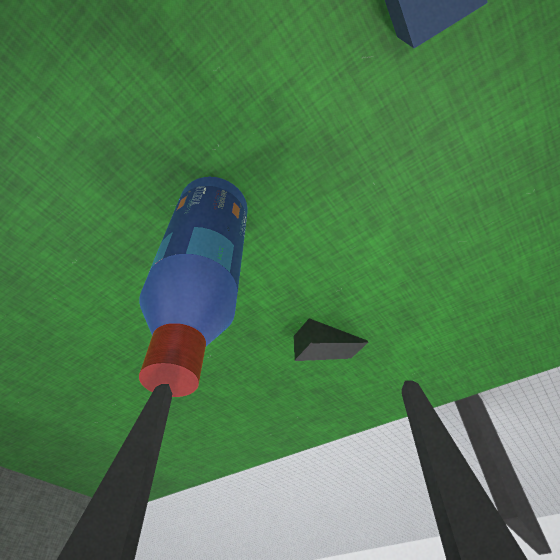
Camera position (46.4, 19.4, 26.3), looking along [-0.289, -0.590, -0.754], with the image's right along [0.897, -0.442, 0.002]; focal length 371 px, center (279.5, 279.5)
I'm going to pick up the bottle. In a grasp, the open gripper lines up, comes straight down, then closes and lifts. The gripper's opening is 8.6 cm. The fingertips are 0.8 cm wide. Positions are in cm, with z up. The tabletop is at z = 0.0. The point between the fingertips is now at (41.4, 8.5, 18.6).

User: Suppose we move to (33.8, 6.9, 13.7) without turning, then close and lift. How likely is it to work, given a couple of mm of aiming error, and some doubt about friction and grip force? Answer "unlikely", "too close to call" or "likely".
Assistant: unlikely

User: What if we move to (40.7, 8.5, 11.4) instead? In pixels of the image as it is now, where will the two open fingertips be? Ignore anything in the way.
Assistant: (191, 271) and (356, 268)

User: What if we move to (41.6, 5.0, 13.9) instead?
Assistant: (234, 342) and (400, 339)

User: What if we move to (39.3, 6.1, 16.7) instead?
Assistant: (175, 391) and (361, 388)

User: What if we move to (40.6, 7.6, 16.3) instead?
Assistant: (181, 356) and (378, 353)

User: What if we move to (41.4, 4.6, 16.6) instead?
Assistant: (230, 394) and (412, 391)

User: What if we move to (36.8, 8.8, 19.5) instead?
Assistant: (62, 436) and (288, 433)

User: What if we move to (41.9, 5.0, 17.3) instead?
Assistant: (234, 401) and (427, 398)

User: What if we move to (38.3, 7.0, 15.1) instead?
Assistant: (154, 358) and (330, 355)
